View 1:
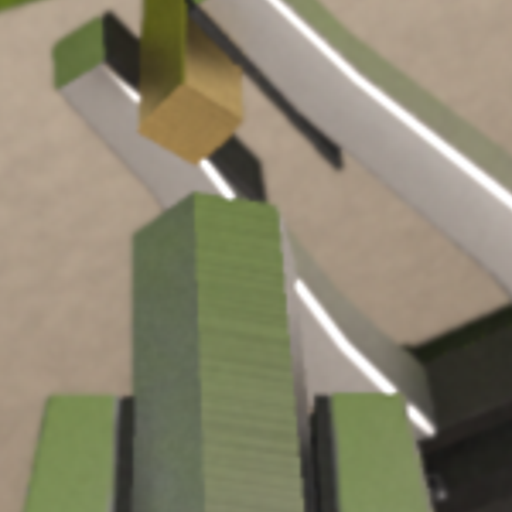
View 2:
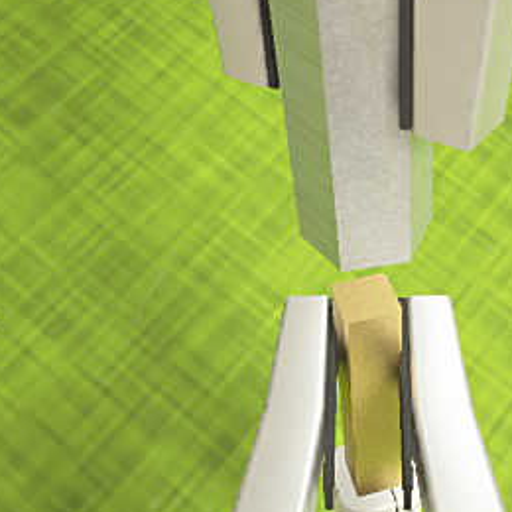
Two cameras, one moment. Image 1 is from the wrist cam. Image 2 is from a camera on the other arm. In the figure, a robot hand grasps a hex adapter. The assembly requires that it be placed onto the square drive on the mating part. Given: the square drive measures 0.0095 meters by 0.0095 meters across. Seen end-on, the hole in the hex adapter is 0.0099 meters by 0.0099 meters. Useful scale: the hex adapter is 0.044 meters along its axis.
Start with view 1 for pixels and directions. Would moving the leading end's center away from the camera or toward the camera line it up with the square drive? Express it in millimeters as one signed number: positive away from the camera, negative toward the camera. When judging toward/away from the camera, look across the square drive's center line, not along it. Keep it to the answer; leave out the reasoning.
-2.6
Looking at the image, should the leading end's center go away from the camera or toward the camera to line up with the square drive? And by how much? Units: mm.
Toward, 2.6 mm
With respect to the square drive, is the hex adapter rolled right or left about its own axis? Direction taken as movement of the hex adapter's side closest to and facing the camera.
Left
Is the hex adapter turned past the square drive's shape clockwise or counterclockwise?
counterclockwise
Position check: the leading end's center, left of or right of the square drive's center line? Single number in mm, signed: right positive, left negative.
+2.6
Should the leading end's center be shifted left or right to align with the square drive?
Left
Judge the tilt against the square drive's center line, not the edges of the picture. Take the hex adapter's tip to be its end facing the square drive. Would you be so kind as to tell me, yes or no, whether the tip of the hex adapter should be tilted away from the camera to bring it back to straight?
Yes
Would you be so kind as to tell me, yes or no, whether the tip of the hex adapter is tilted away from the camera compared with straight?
No
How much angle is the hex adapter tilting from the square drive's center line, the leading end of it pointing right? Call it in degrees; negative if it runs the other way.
-1
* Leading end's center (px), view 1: x=214, y=246
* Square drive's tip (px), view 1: x=190, y=126
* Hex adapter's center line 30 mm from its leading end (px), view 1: x=224, y=468
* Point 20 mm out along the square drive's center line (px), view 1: x=190, y=245
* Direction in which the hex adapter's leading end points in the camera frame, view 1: [0.00, -0.79, 0.62]
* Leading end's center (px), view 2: x=366, y=228
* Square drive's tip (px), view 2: x=365, y=297
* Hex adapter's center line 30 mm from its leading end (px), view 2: x=355, y=43
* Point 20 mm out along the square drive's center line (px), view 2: x=361, y=199
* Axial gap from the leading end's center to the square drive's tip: 17.6 mm
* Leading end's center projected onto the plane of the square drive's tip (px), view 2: x=369, y=313
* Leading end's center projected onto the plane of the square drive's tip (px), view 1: x=212, y=142
